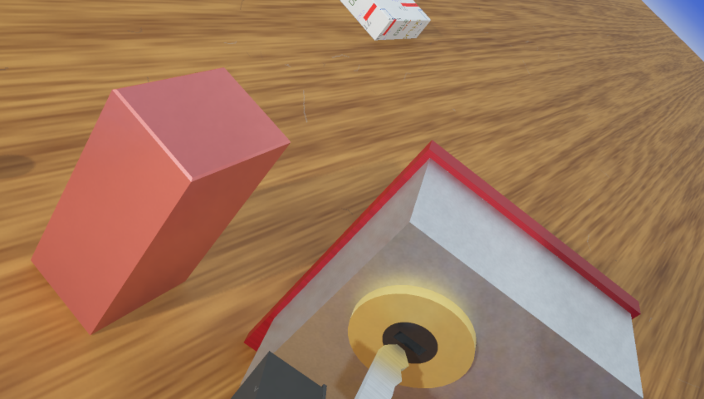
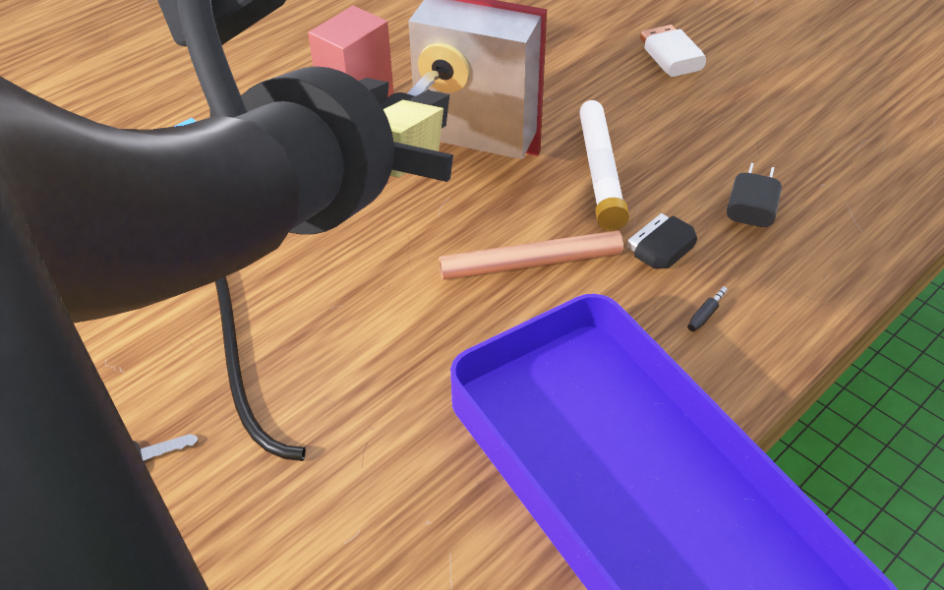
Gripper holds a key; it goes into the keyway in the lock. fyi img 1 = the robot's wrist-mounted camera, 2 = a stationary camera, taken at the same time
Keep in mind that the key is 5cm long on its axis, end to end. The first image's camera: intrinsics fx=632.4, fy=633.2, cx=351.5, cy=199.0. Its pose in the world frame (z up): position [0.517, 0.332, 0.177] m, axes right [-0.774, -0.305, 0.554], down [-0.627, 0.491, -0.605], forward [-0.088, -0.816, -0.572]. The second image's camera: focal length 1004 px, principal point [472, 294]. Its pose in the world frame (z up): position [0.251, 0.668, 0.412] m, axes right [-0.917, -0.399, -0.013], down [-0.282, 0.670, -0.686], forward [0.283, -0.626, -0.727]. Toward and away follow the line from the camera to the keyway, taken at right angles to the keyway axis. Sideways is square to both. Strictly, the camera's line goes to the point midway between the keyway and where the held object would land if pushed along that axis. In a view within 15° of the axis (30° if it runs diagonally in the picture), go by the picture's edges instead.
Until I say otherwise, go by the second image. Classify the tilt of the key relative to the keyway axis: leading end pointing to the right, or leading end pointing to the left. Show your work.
Leading end at [435, 72]
20 mm back along its center line: [418, 91]
If it were straight, that would be at [422, 92]
The difference has a component of 4.0 px to the left
At about 1.78 px/mm, that's 4.0 / 1.78 = 2.2 mm
Its tail end leans asin(2.2 / 20) = 6° that way, so its leading end points to the right
Answer: right
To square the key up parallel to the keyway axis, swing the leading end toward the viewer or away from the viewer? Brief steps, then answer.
Leading end at [435, 72]
20 mm back along its center line: [418, 91]
If it were straight, that would be at [422, 92]
The difference has a component of 1.7 px away from the viewer
At about 1.33 px/mm, that's 1.7 / 1.33 = 1.3 mm
Its tail end leans asin(1.3 / 20) = 4° that way, so its leading end points toward the viewer
Answer: away
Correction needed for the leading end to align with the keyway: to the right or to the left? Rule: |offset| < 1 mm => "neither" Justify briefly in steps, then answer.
Leading end at [435, 72], keyway at [442, 69]
Gap along the axis ≈ 4.4 mm
Pushed straight in, it lands at [438, 68]
Its miss has a component of 4.1 px to the left
Scale that way ≈ 1.73 px/mm
Offset = 4.1 / 1.73 = 2.4 mm
Answer: right
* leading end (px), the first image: [397, 349]
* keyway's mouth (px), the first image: [409, 343]
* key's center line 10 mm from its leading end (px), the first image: [384, 378]
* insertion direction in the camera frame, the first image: [0.25, -0.53, 0.81]
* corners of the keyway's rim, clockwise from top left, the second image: [435, 66], [449, 68], [449, 73], [436, 70]
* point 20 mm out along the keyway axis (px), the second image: [430, 88]
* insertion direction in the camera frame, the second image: [0.34, -0.69, 0.64]
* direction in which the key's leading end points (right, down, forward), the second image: [0.46, -0.65, 0.61]
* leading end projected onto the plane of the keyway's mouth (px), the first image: [401, 336]
